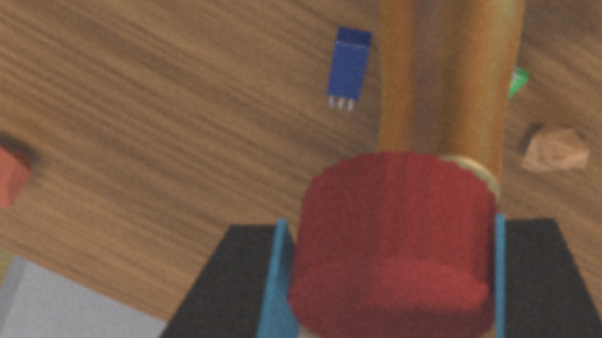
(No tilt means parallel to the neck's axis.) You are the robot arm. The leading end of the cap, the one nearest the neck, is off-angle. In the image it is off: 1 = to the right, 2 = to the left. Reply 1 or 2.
2

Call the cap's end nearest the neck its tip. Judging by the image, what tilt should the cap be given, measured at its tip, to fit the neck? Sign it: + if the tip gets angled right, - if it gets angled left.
3°

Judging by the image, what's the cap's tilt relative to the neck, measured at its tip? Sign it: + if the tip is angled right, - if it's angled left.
-3°

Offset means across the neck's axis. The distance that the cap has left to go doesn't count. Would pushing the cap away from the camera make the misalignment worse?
No

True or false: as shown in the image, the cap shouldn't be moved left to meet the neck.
True

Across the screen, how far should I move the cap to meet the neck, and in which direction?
5.3 mm to the right

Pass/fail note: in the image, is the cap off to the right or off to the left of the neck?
Off to the left
